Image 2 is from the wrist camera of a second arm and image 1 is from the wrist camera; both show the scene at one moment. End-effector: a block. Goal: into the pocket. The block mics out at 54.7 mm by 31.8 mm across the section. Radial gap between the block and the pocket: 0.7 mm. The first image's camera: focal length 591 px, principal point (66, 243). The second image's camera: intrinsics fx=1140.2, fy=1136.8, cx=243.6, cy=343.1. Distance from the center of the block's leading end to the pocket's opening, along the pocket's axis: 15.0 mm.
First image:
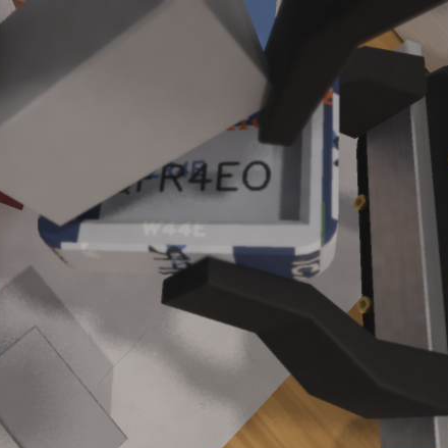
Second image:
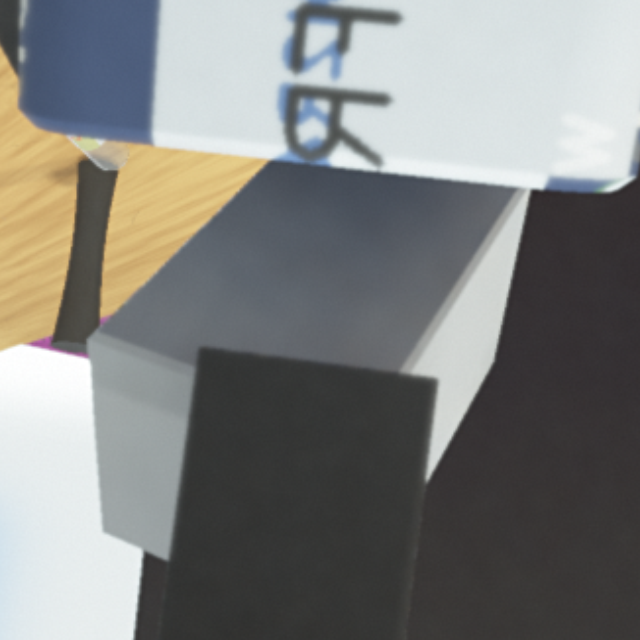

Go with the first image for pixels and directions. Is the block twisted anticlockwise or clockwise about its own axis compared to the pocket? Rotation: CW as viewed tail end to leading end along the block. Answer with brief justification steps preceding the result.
Across its leading end, its midline runs from (60, 173) to (257, 45)
Matched to the pocket, that would run from (62, 145) to (262, 78)
So it's rolled about 18° anticlockwise
=> anticlockwise
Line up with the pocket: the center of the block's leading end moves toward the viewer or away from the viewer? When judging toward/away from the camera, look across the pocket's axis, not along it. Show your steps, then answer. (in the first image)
The first image: leading end at (148, 116), pocket at (176, 154)
The second image: leading end at (332, 247), pocket at (353, 121)
Let g be the gap along the axis, d the offset away from the first image's camera, and s the offset to the right in the first image
s ≈ -2.8 mm
In the first image it looks 10.1 mm out along the axis: 0.56 g + 0.83 d + 0.01 s = 10.1
In the second image it looks 14.5 mm out along the axis: 0.99 g - 0.05 d + 0.1 s = 14.5
Solving: g = 15.0 mm, d = 2.1 mm
=> toward
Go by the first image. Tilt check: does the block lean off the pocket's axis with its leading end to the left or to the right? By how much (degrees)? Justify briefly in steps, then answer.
Leading end at (148, 116)
30 mm back along its center line: (57, 35)
If it were straight, that would be at (109, 18)
The difference has a component of 56.4 px to the left
At about 5.49 px/mm, that's 56.4 / 5.49 = 10.3 mm
Its tail end leans asin(10.3 / 30) = 20° that way, so its leading end points to the right
=> right, 20 degrees
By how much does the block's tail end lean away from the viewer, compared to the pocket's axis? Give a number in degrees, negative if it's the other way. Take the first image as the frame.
9
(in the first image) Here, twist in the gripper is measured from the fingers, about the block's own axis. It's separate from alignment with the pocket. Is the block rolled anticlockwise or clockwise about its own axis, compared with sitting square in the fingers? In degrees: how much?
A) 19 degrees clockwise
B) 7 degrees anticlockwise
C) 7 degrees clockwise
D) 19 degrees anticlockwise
D
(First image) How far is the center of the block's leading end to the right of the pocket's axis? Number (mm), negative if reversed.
-2.8
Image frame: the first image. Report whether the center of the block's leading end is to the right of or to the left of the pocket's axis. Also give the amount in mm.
left, 2.8 mm
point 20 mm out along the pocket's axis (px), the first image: (158, 104)
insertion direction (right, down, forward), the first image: [0.35, 0.40, 0.85]
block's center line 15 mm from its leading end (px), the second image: (323, 346)
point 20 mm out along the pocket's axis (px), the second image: (332, 296)
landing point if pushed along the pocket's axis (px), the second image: (347, 117)
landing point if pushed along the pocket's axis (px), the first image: (163, 152)
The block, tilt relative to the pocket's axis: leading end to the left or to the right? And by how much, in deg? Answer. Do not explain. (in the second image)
left, 1 degree
